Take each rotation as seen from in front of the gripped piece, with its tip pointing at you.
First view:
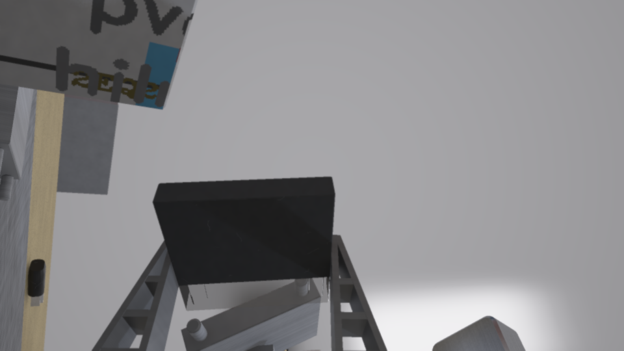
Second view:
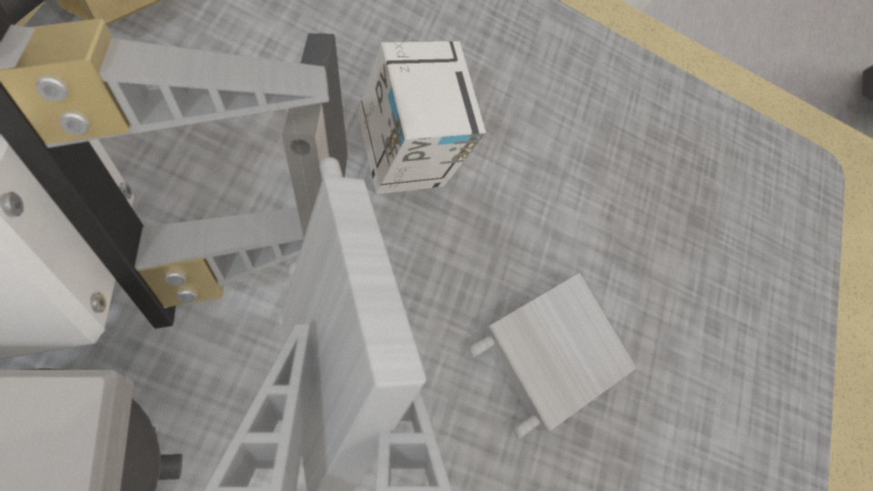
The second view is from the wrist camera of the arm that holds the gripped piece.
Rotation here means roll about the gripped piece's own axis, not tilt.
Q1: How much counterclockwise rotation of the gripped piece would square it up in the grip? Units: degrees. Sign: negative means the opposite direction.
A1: -20.2
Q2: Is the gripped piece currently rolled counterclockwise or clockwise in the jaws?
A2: Counterclockwise
